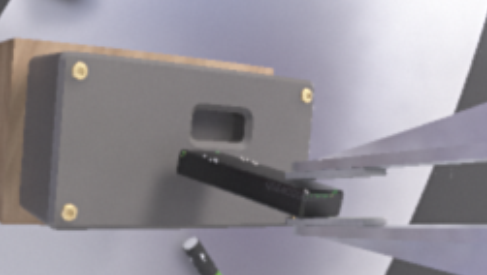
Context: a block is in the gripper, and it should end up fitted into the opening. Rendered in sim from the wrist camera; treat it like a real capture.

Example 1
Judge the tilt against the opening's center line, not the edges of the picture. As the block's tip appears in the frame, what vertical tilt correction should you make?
Tip tilted down
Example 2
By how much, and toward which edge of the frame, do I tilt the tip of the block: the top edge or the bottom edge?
5° toward the bottom edge
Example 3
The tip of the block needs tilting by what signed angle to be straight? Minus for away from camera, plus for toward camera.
-12°
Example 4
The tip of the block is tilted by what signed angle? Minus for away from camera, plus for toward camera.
+12°
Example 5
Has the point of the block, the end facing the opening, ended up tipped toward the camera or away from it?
Toward the camera
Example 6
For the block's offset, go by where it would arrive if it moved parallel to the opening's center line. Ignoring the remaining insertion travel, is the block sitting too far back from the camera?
No.
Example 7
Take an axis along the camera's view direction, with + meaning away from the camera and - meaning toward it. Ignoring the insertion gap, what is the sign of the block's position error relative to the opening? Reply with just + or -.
-
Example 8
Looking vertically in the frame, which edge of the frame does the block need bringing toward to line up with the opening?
The top edge
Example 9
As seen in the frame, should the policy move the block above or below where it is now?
Above
